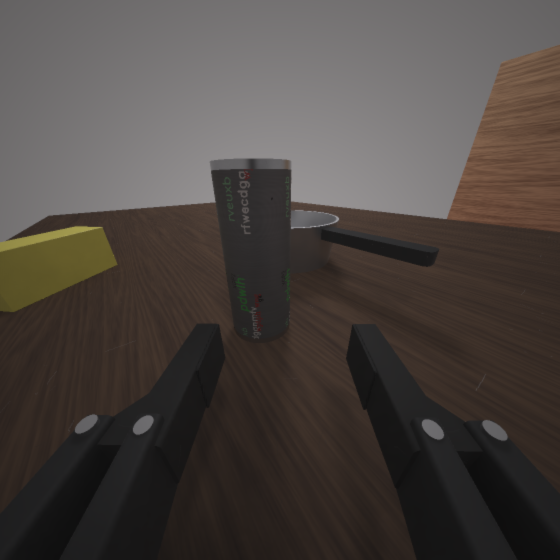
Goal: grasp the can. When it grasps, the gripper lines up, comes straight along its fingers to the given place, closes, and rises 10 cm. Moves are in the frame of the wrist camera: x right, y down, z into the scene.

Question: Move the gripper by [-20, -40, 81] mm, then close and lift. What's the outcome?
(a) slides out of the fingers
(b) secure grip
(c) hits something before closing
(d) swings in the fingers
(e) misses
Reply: b

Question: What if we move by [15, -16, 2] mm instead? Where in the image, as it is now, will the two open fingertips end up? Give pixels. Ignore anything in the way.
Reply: [253, 308] and [377, 308]

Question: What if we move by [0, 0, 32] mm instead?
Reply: [236, 326] and [331, 326]
